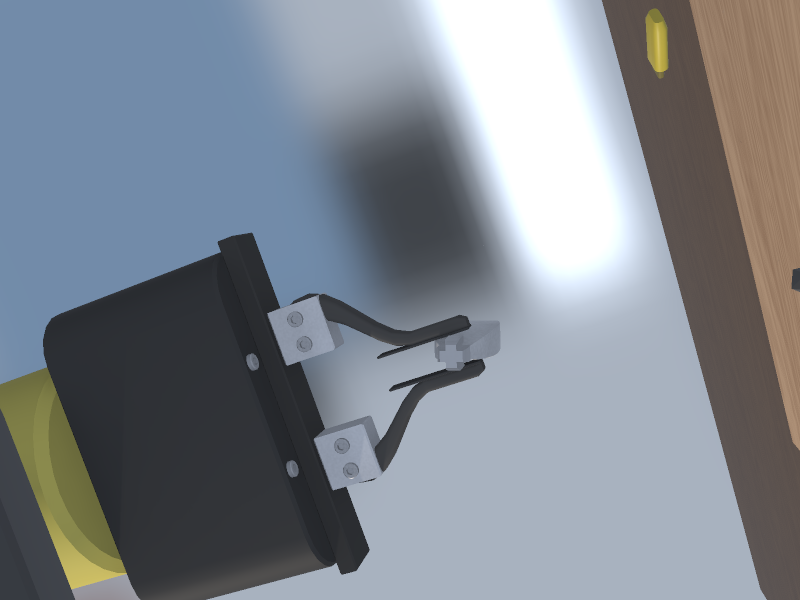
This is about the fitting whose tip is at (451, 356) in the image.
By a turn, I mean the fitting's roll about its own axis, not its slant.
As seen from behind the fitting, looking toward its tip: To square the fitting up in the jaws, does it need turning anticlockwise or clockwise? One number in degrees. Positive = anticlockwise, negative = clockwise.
-18

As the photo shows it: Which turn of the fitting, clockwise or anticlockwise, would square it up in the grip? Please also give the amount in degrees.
Anticlockwise, 18 degrees

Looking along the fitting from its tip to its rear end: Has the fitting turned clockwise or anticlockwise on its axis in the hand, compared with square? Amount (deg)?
Clockwise, 18 degrees

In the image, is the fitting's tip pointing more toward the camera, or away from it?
Toward
